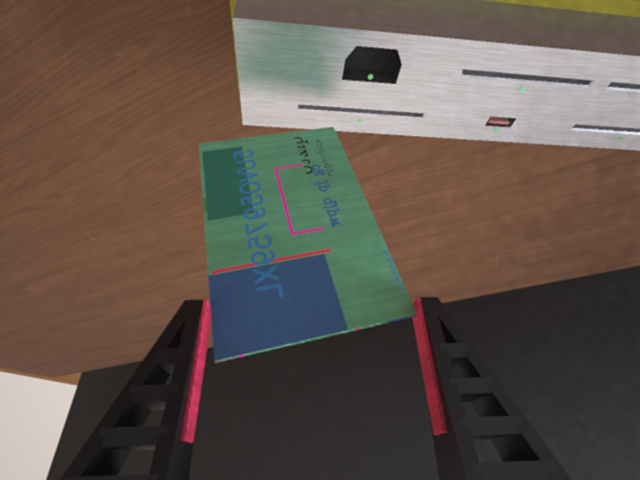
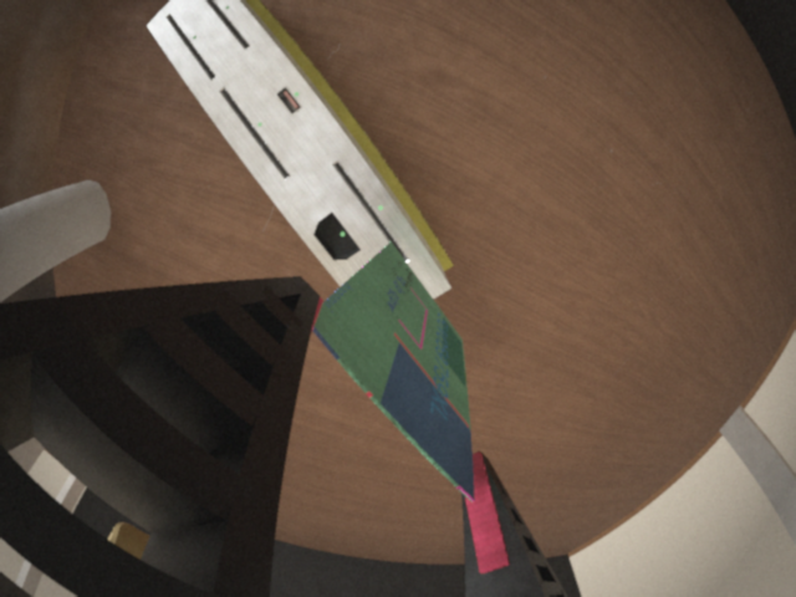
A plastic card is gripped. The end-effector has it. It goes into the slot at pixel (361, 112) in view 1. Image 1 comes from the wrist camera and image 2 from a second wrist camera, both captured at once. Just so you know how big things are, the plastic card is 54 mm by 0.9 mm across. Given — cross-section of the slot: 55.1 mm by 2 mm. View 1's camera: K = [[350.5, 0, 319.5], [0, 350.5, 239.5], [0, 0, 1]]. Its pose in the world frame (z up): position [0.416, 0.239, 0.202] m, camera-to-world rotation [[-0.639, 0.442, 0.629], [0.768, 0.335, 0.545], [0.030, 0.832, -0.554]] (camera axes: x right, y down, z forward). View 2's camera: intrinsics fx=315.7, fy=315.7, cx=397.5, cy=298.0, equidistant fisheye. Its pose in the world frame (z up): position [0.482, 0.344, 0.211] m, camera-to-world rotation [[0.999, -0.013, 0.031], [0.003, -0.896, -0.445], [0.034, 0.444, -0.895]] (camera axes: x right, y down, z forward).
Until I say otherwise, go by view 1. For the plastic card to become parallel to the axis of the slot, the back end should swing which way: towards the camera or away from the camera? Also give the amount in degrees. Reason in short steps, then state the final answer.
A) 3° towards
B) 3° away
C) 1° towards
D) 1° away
If it were straight, the plastic card would be seen about 40° from end-on
It's seen about 37° from end-on
Its back end leans 40 - 37 = 3° towards the camera, so its leading end points away from the camera
Answer: B
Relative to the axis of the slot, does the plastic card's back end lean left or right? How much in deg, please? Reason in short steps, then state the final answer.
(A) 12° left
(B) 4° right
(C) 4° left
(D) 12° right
Leading end at (268, 135)
50 mm back along its center line: (293, 231)
If it were straight, that would be at (260, 239)
The difference has a component of 33.7 px right
At about 3.13 px/mm, that's 33.7 / 3.13 = 10.8 mm
Its back end leans asin(10.8 / 50) = 12° that way, so its leading end points left
Answer: D
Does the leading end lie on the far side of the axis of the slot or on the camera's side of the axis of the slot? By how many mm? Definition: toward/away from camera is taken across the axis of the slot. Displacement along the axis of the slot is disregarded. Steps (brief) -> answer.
Leading end at (268, 135), slot at (361, 112)
Gap along the axis ≈ 16.2 mm
Pushed straight in, it lands at (270, 110)
Its miss has a component of 5.9 px towards the camera
Scale that way ≈ 2.01 px/mm
Offset = 5.9 / 2.01 = 2.9 mm
Answer: Camera's side, 2.9 mm
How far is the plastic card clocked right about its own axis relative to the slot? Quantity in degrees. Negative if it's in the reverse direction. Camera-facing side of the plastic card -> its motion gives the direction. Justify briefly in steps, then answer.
Across its leading end, its midline runs from (202, 143) to (330, 127)
Matched to the slot, that would run from (201, 140) to (329, 131)
So it's rolled about 4° left
Answer: -4
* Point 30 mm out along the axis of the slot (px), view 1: (369, 161)
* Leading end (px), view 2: (427, 292)
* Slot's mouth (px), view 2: (372, 213)
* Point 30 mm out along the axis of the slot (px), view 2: (368, 229)
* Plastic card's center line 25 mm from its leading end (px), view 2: (424, 313)
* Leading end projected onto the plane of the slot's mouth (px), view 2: (423, 278)
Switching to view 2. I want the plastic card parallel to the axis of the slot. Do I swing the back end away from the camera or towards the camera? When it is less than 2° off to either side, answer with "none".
Away
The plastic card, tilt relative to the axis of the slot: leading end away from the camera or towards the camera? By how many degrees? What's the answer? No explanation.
Away, 9°
